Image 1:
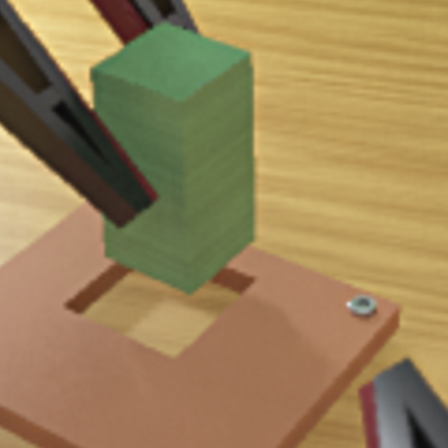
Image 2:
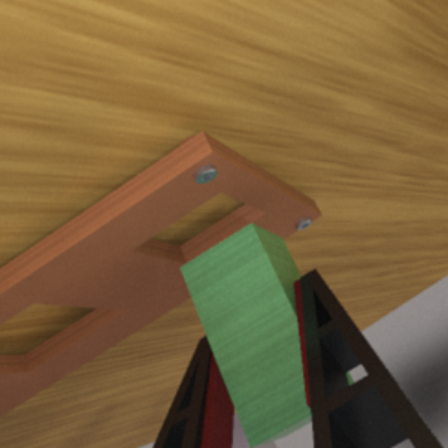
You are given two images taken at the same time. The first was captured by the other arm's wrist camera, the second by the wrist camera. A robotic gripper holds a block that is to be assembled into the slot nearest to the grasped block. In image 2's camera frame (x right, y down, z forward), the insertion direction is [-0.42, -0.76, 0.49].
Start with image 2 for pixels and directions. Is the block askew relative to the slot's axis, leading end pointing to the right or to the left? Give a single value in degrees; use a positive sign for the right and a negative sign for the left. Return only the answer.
0
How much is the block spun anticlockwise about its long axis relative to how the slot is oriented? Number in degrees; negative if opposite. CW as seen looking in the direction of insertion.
-2
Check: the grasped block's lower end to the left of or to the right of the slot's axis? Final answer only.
Right
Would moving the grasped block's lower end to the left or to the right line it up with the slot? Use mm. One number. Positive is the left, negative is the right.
+5.3
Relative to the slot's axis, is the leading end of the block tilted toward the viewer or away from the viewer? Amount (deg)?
0 degrees
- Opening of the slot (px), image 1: (160, 292)
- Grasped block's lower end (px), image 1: (181, 247)
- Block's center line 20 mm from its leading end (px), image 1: (177, 164)
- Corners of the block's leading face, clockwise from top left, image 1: (104, 256), (172, 204), (256, 239), (190, 296)
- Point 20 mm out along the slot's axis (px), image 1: (155, 211)
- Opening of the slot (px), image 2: (202, 231)
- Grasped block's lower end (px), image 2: (233, 251)
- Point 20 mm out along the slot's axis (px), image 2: (231, 299)
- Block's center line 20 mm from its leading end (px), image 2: (265, 323)
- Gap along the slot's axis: 8.8 mm
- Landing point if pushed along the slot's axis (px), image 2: (220, 222)
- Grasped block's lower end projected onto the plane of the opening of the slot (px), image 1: (183, 282)
